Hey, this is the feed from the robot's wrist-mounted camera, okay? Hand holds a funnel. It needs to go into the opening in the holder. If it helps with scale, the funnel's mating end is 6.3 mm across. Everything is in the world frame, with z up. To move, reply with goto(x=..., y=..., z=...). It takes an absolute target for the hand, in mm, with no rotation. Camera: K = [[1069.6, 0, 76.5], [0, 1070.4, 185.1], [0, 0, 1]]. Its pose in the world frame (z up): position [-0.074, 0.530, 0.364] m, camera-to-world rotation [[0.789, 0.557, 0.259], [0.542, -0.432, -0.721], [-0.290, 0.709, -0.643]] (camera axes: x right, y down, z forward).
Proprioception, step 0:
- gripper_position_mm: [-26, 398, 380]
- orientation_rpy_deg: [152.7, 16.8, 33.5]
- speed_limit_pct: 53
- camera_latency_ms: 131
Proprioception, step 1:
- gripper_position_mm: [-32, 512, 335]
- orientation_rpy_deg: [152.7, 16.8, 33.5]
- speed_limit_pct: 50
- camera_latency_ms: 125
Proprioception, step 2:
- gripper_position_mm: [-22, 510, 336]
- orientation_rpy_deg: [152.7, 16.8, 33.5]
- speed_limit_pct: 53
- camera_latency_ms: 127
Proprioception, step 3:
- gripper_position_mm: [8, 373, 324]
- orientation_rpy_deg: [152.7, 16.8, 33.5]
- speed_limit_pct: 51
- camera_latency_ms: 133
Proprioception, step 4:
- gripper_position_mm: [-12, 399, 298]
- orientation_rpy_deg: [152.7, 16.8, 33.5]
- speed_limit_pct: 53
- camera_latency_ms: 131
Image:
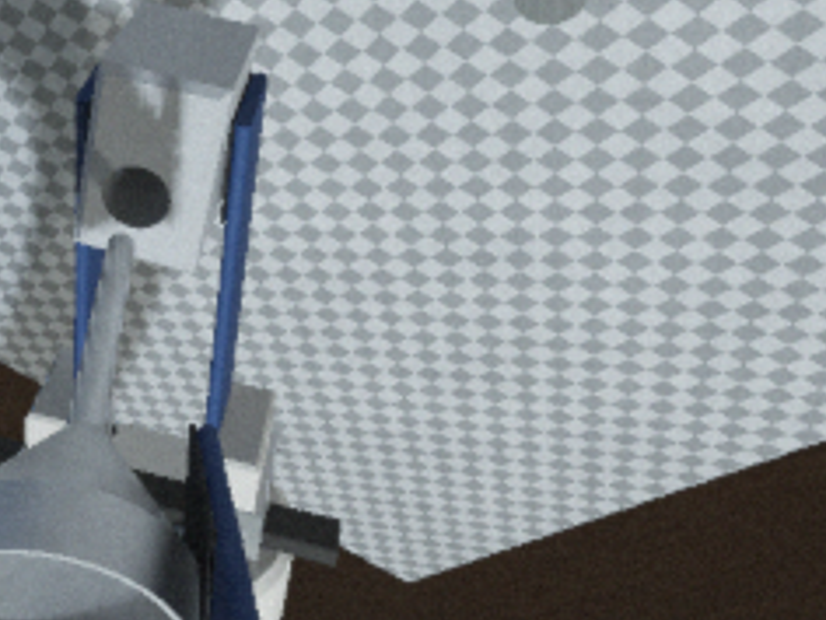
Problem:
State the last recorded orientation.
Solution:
[152.7, 16.8, 33.5]
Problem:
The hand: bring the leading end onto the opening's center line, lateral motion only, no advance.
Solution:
goto(x=-14, y=402, z=297)
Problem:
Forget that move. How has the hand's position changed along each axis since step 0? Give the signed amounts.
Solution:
[14, 1, -82]
